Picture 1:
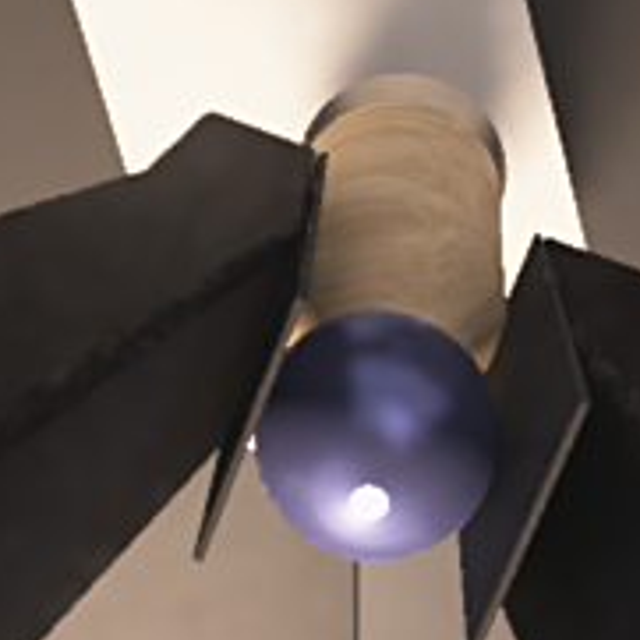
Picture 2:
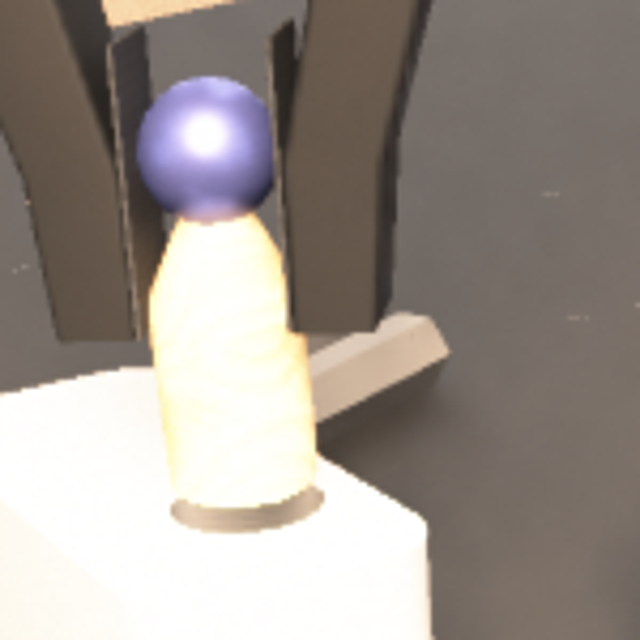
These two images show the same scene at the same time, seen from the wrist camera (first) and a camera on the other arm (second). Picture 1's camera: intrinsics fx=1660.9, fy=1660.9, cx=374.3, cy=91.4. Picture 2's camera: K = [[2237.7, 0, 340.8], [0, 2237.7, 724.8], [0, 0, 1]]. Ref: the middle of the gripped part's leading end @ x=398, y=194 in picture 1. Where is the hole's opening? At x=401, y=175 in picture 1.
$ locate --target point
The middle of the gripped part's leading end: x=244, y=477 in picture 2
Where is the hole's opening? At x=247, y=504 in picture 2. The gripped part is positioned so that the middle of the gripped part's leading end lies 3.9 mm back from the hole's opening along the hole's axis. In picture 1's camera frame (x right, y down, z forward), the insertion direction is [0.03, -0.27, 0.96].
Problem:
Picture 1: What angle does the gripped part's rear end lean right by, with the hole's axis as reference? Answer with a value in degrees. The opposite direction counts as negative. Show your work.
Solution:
Leading end at x=398, y=194
50 mm back along its center line: x=369, y=500
If it were straight, that would be at x=386, y=454
The difference has a component of 15.0 px left
At about 15.63 px/mm, that's 15.0 / 15.63 = 1.0 mm
Its rear end leans asin(1.0 / 50) = 1° that way, so its leading end points right
=> -1
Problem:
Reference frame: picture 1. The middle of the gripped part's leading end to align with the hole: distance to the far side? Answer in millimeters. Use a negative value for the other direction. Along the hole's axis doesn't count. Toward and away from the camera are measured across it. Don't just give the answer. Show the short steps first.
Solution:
Picture 1: leading end at x=398, y=194, hole at x=401, y=175
Picture 2: leading end at x=244, y=477, hole at x=247, y=504
Let g be the gap along the axis, d the offset away from picture 1's camera, and s the offset to the right in picture 1
s ≈ -0.2 mm
In picture 1 it looks 1.8 mm out along the axis: 0.32 g + 0.95 d = 1.8
In picture 2 it looks 3.4 mm out along the axis: 0.93 g - 0.36 d + 0.05 s = 3.4
Solving: g = 3.9 mm, d = 0.6 mm
=> -0.6
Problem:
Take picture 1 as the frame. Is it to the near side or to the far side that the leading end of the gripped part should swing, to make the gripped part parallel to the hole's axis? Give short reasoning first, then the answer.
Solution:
If it were straight, the gripped part would be seen about 19° from end-on
It's seen about 23° from end-on
Its rear end leans 23 - 19 = 4° to the far side, so its leading end points to the near side
=> Far side
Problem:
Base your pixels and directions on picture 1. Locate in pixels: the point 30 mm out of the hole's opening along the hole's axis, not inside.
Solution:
x=395, y=299
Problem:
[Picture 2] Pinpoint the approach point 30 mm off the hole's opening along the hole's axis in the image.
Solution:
x=225, y=274
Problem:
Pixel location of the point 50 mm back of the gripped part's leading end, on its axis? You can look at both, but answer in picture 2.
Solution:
x=201, y=82
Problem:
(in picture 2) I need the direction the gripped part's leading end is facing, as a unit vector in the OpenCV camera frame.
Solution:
[0.07, 0.85, 0.52]
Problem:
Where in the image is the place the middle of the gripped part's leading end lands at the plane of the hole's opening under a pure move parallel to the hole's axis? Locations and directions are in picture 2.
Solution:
x=246, y=505
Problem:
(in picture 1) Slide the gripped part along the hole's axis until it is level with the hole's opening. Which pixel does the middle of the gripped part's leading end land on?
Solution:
x=399, y=180
